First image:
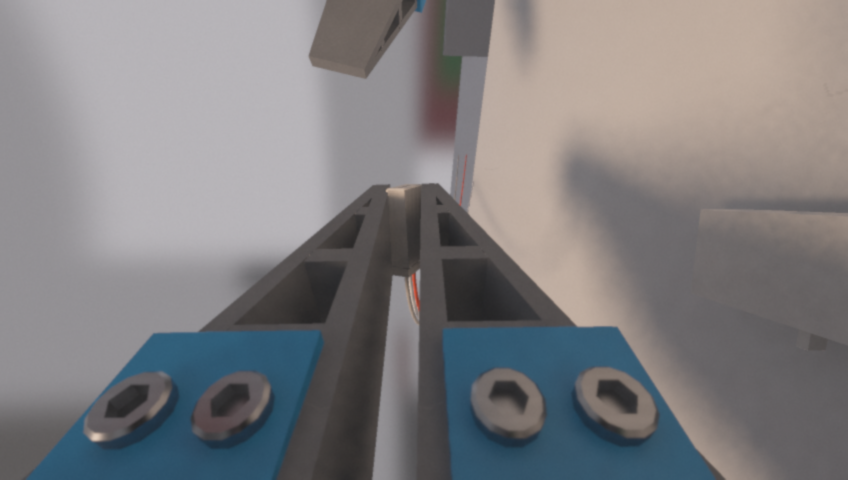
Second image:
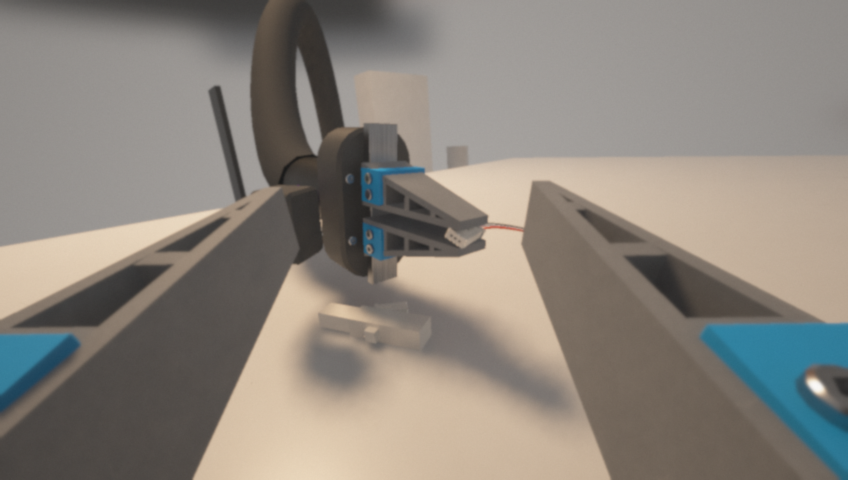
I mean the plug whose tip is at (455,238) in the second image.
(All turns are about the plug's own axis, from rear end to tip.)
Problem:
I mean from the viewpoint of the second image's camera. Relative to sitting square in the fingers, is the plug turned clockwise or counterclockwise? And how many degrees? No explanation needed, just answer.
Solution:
Clockwise, 25 degrees
